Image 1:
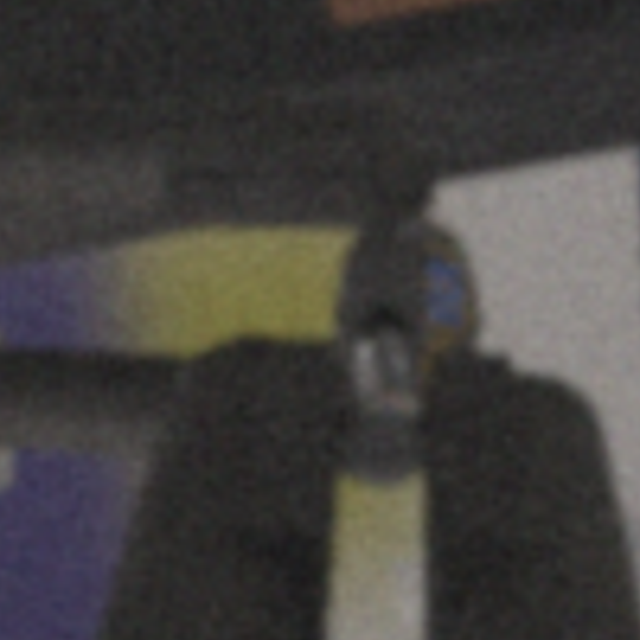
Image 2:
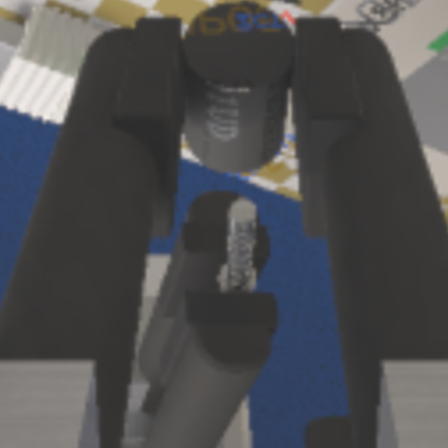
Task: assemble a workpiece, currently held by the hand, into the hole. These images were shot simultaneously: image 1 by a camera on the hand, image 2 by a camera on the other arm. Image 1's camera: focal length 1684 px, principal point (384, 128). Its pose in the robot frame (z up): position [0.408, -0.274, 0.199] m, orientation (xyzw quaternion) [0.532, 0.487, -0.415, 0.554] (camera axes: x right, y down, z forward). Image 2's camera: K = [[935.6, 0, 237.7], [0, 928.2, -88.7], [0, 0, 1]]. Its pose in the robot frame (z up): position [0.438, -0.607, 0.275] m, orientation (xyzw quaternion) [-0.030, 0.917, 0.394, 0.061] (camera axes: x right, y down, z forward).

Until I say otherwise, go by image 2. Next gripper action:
Shift the workpiece 3.0 mm to the left. Then push it straight in.

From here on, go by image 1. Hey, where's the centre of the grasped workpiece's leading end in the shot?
(386, 352)

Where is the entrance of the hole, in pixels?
(386, 328)

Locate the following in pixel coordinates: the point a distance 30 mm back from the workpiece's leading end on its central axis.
(382, 443)

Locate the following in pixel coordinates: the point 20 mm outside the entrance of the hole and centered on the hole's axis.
(385, 375)

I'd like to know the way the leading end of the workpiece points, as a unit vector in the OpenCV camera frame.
[0.01, -0.12, 0.99]

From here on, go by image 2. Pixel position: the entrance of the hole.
(230, 143)

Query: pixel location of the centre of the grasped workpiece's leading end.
(243, 210)

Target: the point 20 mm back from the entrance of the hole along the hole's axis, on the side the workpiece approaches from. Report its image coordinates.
(227, 205)

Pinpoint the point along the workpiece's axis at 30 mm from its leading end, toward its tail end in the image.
(237, 285)

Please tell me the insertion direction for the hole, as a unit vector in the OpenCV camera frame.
[0.04, -0.74, -0.68]

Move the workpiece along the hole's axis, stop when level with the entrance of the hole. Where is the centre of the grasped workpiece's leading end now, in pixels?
(248, 142)

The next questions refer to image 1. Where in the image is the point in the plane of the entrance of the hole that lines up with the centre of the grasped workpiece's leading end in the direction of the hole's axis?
(388, 302)
